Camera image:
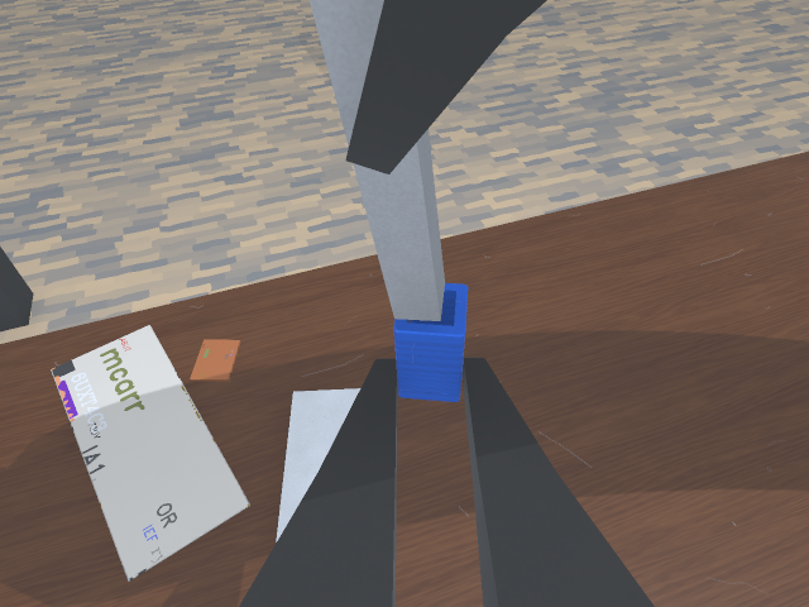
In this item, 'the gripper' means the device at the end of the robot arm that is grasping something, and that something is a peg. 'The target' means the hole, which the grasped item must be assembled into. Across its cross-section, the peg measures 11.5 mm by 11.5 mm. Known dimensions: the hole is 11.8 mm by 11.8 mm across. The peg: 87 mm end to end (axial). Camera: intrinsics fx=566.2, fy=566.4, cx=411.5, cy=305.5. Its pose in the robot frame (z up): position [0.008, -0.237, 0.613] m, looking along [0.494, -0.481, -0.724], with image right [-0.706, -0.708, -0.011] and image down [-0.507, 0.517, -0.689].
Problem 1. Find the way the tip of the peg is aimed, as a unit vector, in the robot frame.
[0.07, -0.21, -0.97]
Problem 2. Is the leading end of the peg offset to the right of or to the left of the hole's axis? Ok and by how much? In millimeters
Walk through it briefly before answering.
Tip at [420, 301], hole at [431, 306]
Gap along the axis ≈ 1.4 mm
Pushed straight in, it lands at [420, 305]
Its miss has a component of 11.6 px to the left
Scale that way ≈ 3.95 px/mm
Offset = 11.6 / 3.95 = 2.9 mm
Answer: left, 2.9 mm
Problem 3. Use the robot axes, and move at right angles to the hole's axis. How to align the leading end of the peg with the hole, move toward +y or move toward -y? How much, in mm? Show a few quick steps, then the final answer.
Move to the right ≈ 2.9 mm, along [-0.72, -0.70, 0.01]
Move further from the camera ≈ -0.5 mm, along [0.70, -0.72, 0.04]
y: 2.9 × -0.7 + -0.5 × -0.72 = -1.7 mm
Answer: -y, 1.7 mm
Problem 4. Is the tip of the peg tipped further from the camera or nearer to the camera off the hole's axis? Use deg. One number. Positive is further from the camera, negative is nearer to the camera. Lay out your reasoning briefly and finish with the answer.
Tip at [420, 301]
50 mm back along its center line: [392, 150]
If it were straight, that would be at [417, 122]
The difference has a component of 24.2 px nearer to the camera
At about 3.09 px/mm, that's 24.2 / 3.09 = 7.8 mm
Its tail end leans asin(7.8 / 50) = 9° that way, so its tip points further from the camera
Answer: +9
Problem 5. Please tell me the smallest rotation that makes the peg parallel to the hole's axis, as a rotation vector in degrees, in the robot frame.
[10, 3, 0]
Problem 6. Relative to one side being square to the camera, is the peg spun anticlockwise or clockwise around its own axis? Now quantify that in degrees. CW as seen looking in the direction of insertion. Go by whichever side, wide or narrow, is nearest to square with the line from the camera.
clockwise, 16°
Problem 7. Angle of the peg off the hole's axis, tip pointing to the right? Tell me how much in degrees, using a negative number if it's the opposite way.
+5
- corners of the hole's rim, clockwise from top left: [411, 287], [456, 290], [453, 326], [406, 322]
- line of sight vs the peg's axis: 33°
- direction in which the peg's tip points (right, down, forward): [0.11, 0.53, 0.84]
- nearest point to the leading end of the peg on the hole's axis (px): [432, 302]
